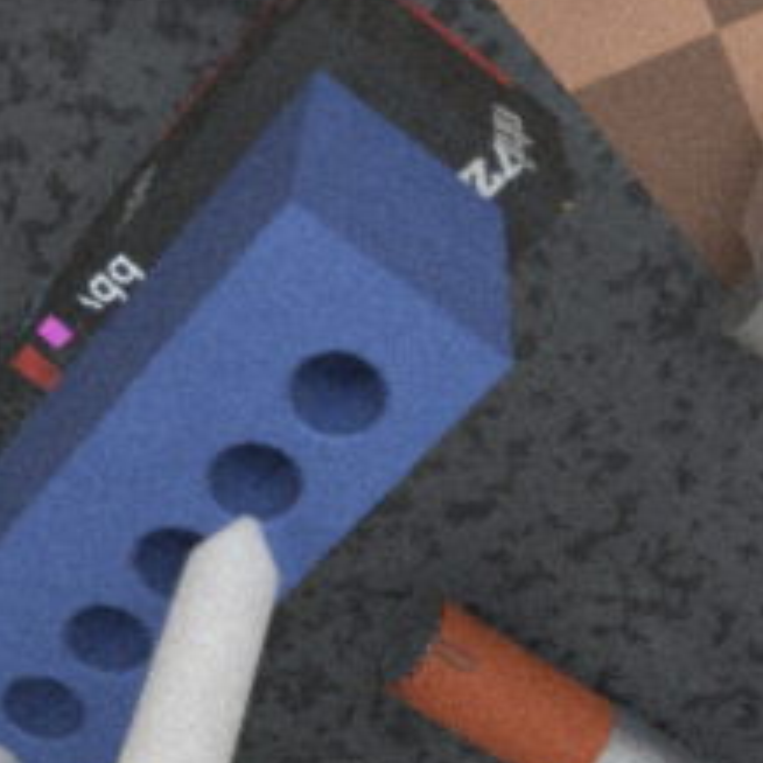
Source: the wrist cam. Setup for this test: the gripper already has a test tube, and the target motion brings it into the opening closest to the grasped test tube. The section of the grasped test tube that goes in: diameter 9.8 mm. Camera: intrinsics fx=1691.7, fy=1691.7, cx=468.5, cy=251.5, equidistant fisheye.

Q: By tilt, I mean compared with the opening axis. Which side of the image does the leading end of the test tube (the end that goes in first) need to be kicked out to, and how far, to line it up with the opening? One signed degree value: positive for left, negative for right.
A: 4.4°
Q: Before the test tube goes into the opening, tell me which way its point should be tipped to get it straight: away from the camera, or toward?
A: Away
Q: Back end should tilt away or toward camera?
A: toward
